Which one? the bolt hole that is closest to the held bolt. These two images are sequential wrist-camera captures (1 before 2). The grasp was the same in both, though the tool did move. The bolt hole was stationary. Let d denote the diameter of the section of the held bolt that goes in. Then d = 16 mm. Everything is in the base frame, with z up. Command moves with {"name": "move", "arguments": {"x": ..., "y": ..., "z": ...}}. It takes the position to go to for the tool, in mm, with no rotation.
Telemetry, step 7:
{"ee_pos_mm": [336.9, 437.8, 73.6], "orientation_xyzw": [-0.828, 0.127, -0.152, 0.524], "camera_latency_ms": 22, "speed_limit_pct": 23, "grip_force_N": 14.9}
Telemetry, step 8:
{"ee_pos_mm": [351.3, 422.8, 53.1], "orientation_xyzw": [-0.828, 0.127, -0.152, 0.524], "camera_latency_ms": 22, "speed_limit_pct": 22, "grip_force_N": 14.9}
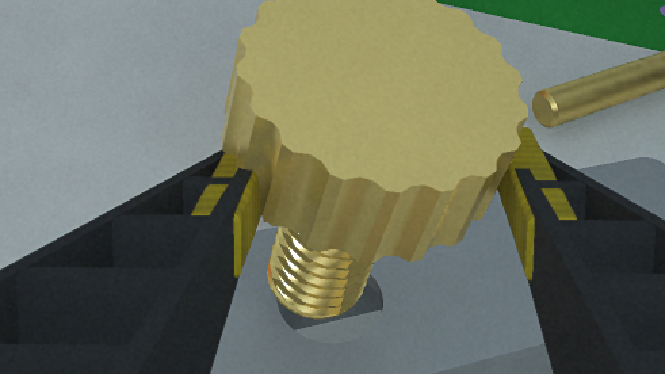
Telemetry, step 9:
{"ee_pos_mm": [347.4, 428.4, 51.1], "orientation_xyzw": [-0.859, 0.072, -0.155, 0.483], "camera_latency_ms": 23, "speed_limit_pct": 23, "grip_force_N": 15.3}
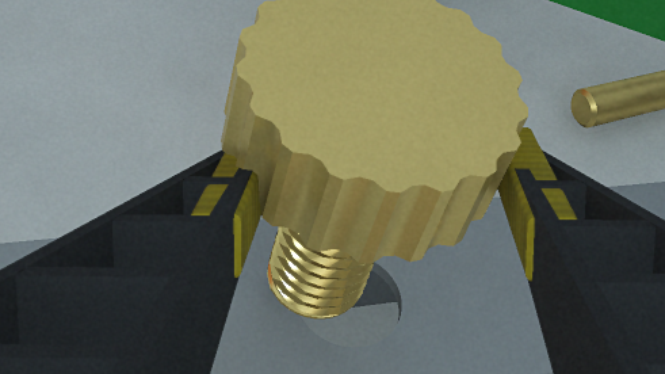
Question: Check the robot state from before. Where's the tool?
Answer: [347.4, 428.4, 51.1]
